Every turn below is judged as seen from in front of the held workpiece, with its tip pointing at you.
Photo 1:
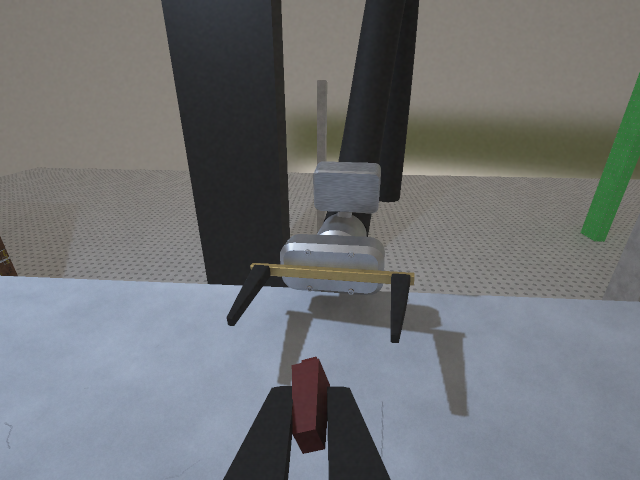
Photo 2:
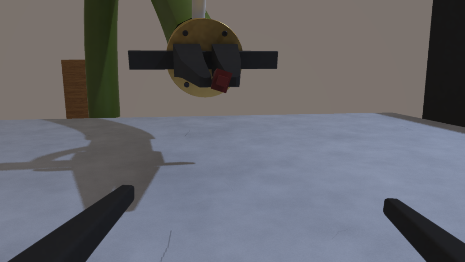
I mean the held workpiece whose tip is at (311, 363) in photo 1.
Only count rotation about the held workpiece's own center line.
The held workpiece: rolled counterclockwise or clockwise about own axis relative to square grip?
Clockwise

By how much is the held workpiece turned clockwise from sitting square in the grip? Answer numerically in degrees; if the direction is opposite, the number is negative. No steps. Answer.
18

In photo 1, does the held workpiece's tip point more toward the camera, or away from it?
Away
